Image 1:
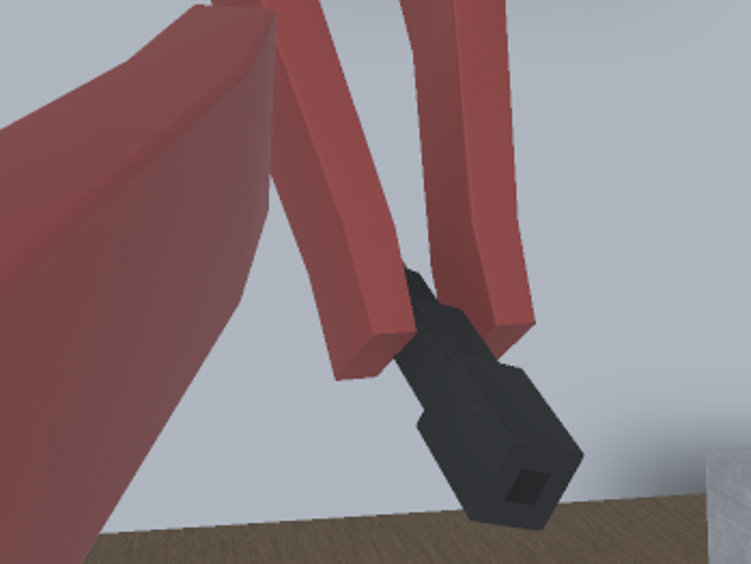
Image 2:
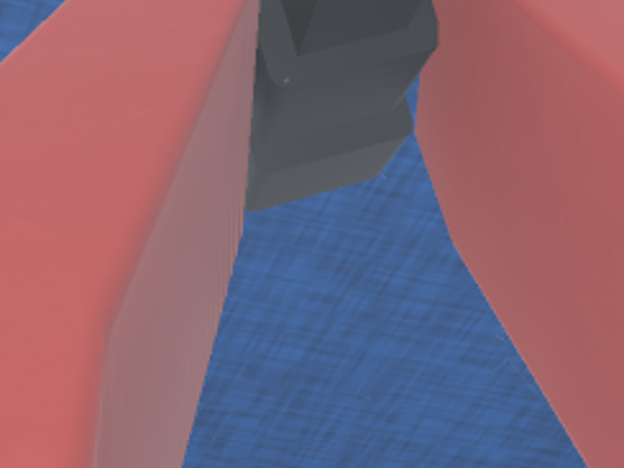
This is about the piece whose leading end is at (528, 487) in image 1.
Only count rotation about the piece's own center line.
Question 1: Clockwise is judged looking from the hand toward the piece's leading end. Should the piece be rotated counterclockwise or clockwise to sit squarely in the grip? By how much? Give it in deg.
Clockwise, 18°

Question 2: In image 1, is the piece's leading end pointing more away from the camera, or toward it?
Toward

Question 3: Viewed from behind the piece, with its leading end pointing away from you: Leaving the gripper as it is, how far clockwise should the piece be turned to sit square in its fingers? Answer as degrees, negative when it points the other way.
18
